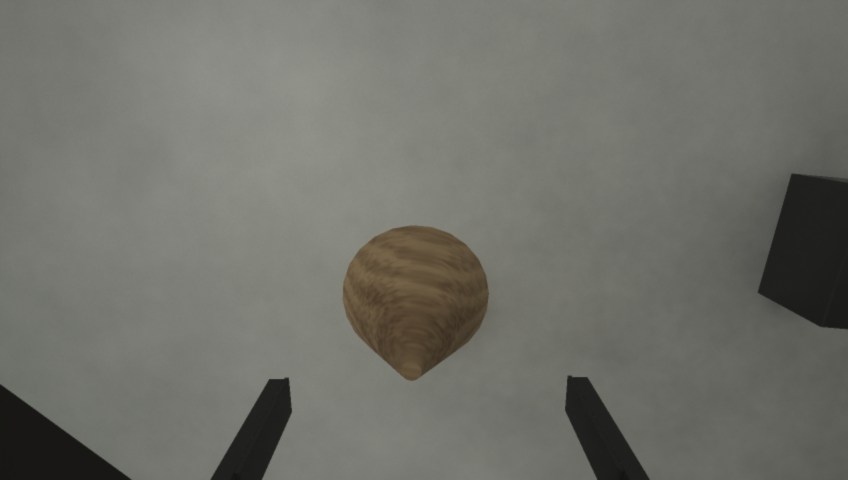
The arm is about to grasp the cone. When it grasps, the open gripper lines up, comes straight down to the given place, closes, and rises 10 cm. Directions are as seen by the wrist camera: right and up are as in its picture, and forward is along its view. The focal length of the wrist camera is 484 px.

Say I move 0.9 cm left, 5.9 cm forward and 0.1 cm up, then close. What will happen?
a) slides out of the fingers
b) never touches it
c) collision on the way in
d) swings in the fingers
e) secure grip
e

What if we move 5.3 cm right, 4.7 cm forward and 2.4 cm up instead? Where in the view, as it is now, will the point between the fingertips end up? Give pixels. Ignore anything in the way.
[562, 295]

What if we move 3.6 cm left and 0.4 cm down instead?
[306, 407]

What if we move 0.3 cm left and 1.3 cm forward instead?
[419, 381]

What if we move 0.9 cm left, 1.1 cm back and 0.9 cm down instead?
[396, 440]

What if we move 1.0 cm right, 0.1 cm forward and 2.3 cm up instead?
[460, 316]

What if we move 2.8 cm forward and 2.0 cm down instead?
[428, 425]

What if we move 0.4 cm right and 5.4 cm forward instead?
[436, 351]

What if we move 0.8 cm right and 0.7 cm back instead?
[457, 403]
